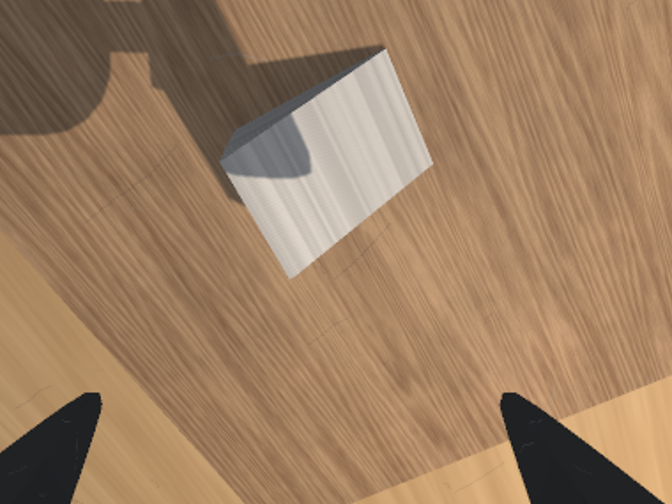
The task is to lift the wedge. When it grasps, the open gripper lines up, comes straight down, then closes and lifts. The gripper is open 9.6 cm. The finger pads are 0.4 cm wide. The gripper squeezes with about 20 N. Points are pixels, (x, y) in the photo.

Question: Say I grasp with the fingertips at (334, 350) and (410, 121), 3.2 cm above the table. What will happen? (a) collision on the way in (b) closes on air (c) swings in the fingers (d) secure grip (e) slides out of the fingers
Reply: b
